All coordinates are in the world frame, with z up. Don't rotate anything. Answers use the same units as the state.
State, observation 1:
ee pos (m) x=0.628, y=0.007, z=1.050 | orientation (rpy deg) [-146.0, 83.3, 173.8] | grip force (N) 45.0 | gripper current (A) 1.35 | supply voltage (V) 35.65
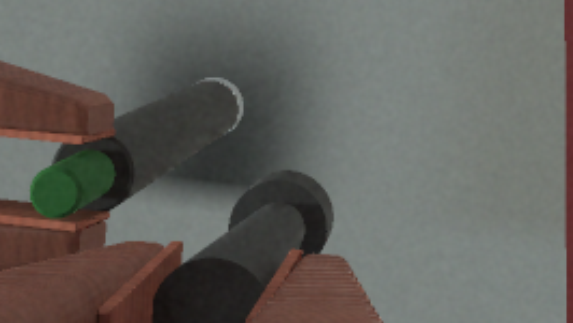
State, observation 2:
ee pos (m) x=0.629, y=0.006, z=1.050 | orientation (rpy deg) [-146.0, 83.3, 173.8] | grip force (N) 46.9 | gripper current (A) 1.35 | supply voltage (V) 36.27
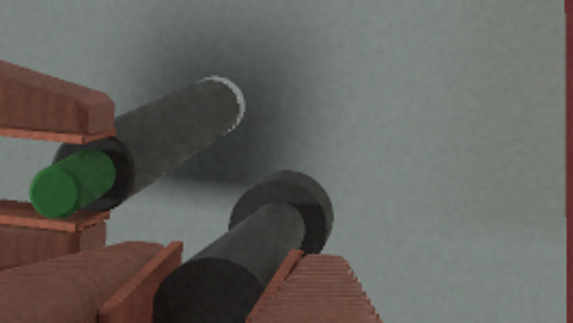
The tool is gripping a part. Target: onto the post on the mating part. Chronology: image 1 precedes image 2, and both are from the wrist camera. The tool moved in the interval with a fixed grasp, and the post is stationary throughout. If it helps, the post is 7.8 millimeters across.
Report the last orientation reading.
[-146.0, 83.3, 173.8]

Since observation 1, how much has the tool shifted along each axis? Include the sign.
x=0.001, y=-0.001, z=0.000

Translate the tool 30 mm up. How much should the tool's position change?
x=0.000, y=0.000, z=0.030
